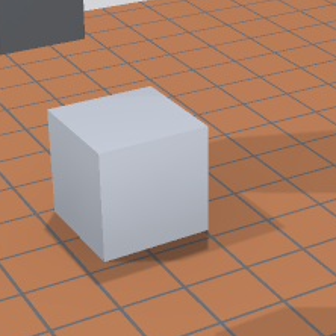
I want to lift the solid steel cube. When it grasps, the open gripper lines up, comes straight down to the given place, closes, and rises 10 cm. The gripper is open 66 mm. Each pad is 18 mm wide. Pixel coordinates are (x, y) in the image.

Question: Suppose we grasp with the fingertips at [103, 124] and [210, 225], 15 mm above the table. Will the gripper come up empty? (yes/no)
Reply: no
